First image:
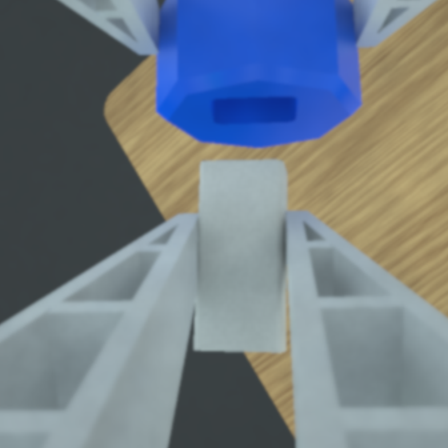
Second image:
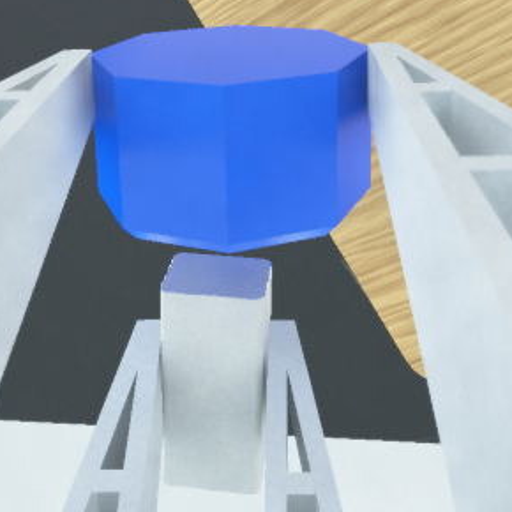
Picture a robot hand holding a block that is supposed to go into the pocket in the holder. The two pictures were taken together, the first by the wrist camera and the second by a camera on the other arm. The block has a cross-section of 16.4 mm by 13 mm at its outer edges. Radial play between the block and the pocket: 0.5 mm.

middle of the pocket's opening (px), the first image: (254, 111)
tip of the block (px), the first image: (245, 167)
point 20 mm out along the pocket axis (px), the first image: (256, 206)
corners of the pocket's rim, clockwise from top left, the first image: (208, 98), (298, 96), (295, 122), (214, 124)
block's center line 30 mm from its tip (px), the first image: (241, 318)
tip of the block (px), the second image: (217, 274)
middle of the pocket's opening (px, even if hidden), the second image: (228, 212)
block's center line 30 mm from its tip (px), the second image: (216, 433)
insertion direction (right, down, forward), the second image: [-0.03, -0.97, -0.23]
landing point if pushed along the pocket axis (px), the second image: (214, 207)
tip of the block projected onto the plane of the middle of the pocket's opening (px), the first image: (243, 114)
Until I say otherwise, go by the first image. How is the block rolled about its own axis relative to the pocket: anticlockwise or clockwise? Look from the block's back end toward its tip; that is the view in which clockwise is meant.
anticlockwise
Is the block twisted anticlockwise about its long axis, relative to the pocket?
yes
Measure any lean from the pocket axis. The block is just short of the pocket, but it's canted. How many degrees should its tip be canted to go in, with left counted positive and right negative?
+2°
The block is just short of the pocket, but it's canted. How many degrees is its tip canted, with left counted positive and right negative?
-2°
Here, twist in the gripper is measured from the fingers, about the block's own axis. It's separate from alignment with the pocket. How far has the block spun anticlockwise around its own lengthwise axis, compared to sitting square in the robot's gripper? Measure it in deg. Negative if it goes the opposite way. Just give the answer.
5
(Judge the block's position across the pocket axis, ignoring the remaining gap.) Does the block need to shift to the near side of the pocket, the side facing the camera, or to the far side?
near
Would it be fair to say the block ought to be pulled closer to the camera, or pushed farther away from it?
pulled
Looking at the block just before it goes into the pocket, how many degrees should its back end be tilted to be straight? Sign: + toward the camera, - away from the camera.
+4°
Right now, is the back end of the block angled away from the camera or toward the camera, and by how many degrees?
Away from the camera, 4 degrees
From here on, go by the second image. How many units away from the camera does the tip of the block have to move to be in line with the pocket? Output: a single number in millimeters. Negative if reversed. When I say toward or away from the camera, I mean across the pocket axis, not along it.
-2
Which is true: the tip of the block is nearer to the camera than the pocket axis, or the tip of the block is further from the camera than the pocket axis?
further
